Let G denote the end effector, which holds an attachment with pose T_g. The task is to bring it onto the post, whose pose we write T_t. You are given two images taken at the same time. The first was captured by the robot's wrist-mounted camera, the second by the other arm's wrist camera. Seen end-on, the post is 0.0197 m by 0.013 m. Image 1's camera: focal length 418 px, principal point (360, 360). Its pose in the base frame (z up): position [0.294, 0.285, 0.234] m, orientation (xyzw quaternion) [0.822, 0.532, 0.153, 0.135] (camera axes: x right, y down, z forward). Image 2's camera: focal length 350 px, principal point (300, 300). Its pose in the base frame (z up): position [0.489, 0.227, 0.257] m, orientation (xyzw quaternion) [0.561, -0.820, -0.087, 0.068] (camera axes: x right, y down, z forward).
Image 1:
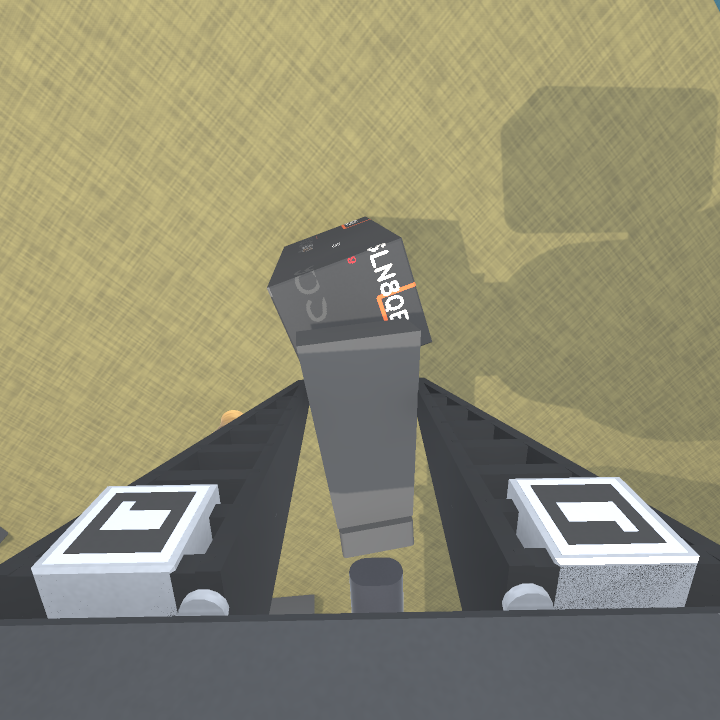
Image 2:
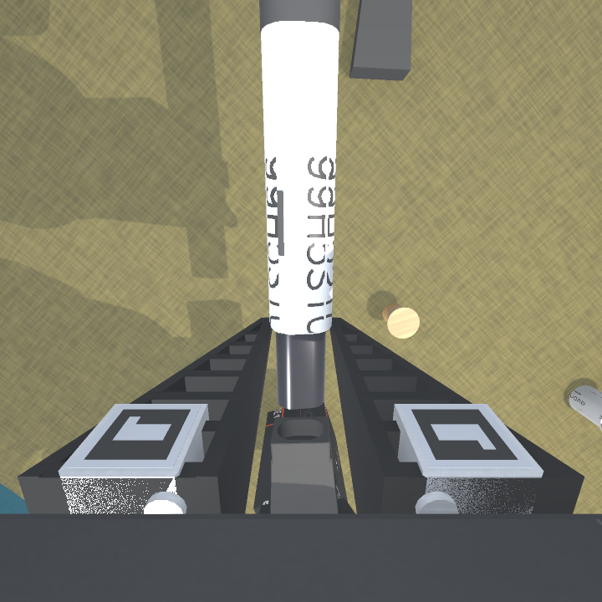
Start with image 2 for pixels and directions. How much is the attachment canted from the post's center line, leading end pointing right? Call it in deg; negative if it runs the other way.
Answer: -3
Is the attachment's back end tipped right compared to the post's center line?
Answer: Yes
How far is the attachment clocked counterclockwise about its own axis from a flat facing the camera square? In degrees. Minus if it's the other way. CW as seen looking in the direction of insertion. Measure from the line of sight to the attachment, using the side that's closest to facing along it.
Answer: 4
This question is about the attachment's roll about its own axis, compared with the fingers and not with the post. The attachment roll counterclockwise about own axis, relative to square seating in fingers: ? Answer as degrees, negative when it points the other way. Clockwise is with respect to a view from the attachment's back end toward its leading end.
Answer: 9
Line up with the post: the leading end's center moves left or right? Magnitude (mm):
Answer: 0.2 mm right
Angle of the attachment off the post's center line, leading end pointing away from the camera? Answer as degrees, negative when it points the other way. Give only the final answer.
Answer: 0
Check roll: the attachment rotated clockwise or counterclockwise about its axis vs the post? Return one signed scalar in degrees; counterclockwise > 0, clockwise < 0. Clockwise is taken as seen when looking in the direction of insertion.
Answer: 8
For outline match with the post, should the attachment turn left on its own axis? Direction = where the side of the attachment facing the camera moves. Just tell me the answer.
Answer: No
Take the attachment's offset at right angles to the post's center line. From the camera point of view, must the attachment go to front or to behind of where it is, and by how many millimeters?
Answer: To front, 1.2 mm
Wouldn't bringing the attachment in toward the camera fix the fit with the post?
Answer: Yes
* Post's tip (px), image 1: (375, 571)
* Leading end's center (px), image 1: (374, 534)
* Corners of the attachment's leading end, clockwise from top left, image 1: (337, 523), (402, 511), (415, 545), (343, 559)
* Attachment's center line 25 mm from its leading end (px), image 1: (369, 474)
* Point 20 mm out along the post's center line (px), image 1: (374, 526)
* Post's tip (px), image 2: (301, 399)
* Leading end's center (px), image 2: (300, 429)
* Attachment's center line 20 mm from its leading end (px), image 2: (302, 466)
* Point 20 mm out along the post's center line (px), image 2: (301, 439)
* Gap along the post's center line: 15.5 mm
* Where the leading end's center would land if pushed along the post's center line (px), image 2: (300, 397)
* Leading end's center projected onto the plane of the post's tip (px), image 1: (376, 568)
